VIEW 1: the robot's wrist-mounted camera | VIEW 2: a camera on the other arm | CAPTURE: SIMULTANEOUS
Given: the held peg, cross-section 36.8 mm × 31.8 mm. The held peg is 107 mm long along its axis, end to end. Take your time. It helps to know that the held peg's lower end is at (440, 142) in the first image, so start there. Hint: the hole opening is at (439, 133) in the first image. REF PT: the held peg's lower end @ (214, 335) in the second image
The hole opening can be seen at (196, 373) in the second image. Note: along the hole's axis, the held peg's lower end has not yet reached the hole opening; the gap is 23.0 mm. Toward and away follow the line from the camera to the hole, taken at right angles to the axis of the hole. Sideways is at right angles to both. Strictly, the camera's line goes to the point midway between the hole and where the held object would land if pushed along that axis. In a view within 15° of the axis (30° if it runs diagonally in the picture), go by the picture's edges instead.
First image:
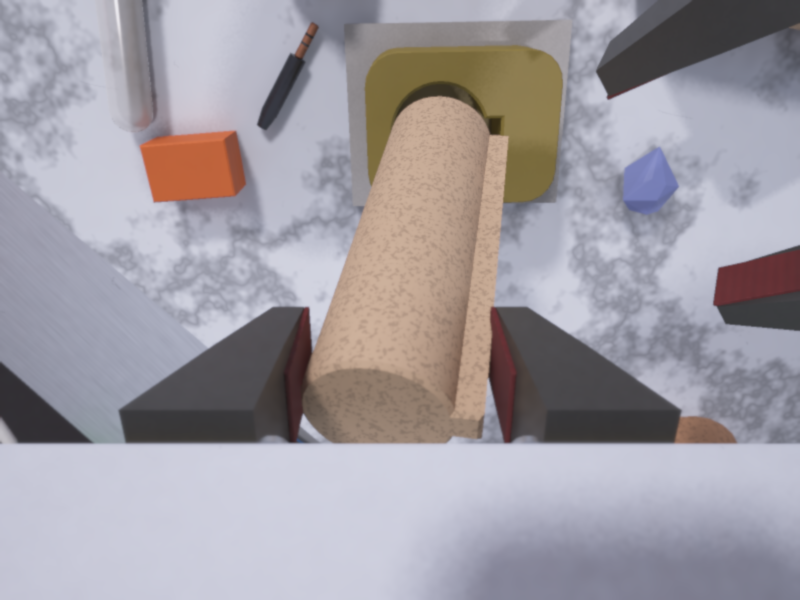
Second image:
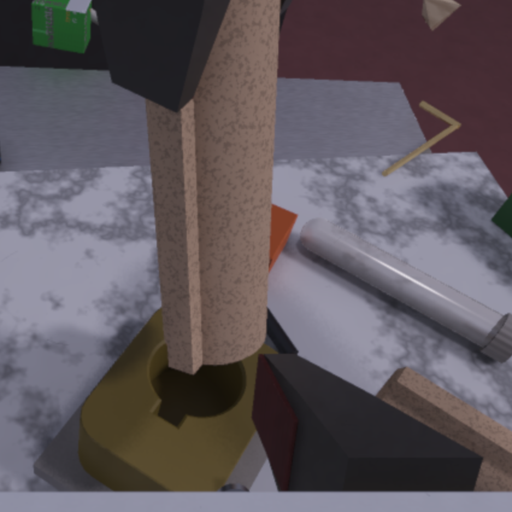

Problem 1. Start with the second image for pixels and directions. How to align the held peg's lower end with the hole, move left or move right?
Left
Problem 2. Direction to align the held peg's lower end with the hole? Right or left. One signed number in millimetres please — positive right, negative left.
-1.2
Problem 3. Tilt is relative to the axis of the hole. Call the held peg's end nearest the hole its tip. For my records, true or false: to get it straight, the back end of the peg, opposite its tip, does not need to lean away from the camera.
True
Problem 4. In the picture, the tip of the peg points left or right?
right
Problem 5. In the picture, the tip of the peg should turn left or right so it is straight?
left
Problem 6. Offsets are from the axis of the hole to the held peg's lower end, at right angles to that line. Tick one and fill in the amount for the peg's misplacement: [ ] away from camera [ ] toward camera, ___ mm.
Away from camera, 0.8 mm
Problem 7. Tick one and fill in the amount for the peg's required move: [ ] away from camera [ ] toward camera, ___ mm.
Toward camera, 0.8 mm
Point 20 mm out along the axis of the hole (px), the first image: (443, 144)
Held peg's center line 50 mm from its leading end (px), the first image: (417, 239)
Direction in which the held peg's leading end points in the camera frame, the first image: [0.17, -0.68, 0.71]
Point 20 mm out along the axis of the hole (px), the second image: (207, 341)
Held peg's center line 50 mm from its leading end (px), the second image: (211, 186)
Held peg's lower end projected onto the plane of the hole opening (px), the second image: (200, 372)
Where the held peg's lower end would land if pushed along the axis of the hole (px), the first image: (436, 130)
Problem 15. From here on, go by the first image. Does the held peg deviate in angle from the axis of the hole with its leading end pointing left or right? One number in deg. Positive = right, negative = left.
+9
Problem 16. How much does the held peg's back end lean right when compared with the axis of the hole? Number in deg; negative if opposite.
-9
